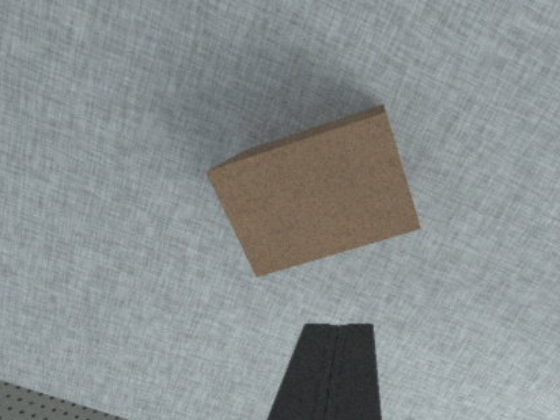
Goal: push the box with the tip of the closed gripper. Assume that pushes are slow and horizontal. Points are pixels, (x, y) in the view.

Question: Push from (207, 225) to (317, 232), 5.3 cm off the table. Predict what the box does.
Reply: It slides, and turns counterclockwise by about 20° (seen from above).
